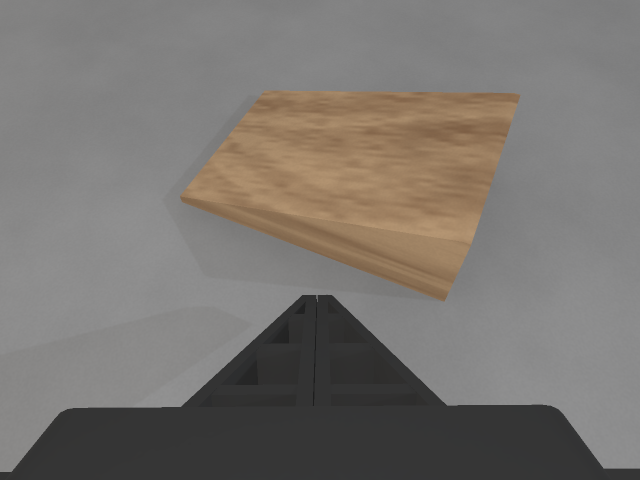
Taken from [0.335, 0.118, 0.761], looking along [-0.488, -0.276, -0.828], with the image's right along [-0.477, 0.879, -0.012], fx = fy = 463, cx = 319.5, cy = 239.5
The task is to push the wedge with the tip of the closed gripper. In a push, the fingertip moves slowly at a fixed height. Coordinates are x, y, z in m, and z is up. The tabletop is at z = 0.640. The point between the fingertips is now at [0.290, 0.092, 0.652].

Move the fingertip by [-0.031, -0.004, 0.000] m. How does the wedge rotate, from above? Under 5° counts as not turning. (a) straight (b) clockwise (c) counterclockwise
a
